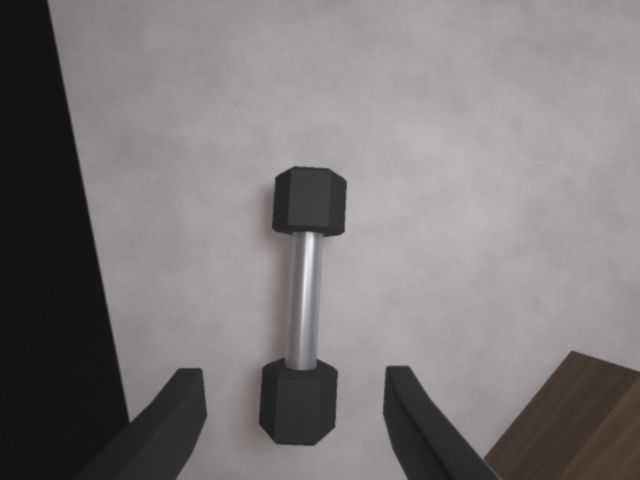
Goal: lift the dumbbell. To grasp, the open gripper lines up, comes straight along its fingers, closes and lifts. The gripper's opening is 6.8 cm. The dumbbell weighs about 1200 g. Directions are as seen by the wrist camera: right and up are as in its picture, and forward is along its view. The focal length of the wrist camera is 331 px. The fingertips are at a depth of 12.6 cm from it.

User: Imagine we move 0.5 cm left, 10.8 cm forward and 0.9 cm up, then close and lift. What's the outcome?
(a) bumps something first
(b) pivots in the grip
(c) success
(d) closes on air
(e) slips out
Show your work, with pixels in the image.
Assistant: Open fingertips: (250, 309) and (347, 308)
Their height above the table: 4.5 cm
Way in: clear.
Between the pads: nothing. They close 0.4 cm short of it.
Answer: d

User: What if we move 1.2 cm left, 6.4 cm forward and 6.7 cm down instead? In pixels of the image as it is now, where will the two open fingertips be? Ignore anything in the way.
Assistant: (222, 459) and (341, 457)

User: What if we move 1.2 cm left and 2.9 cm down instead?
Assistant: (172, 470) and (351, 467)

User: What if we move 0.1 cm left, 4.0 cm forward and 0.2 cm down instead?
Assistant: (231, 361) and (367, 360)

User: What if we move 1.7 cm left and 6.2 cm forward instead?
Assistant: (212, 342) and (332, 341)

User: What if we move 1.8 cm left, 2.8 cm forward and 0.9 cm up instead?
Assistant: (187, 347) and (334, 346)

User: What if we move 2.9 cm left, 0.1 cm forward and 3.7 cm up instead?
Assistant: (130, 296) and (308, 295)
